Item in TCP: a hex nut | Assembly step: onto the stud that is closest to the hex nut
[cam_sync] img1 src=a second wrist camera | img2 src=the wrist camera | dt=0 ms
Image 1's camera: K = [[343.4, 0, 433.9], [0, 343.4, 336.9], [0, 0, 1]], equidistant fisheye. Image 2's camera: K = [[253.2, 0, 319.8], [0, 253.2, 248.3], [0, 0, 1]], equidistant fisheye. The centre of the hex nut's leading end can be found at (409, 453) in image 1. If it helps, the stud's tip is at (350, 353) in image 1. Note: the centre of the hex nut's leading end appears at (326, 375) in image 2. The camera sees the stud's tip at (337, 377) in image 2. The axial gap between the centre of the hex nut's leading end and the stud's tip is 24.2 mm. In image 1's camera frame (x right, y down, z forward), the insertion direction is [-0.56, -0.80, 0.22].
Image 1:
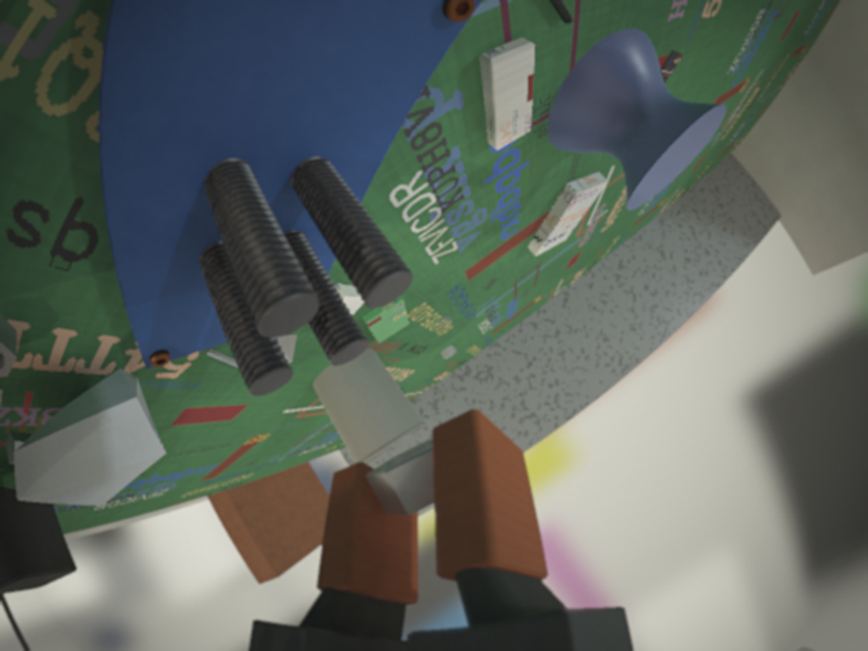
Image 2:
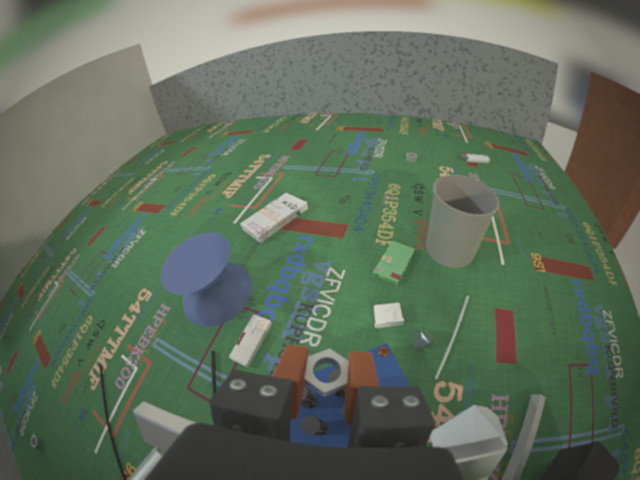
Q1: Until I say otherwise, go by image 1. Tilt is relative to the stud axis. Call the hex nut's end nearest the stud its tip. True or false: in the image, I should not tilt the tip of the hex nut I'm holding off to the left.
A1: False
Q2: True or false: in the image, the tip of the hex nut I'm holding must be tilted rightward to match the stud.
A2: False
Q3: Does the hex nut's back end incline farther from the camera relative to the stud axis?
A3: Yes
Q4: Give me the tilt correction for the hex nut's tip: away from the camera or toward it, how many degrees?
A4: Away from the camera, 5.1°
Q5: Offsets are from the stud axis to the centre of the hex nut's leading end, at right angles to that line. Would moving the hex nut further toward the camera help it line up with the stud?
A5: No
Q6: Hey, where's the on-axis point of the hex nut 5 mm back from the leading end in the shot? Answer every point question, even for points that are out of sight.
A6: (422, 476)
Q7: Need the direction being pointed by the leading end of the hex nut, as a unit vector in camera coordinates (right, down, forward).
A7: [-0.46, -0.87, 0.16]
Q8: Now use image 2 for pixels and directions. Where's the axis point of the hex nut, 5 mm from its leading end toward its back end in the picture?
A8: (326, 372)
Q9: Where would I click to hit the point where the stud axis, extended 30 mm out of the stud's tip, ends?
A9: (333, 359)
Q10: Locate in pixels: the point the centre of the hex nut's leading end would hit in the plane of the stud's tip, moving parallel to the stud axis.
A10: (331, 387)
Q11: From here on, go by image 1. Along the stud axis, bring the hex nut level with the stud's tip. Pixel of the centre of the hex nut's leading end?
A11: (342, 347)
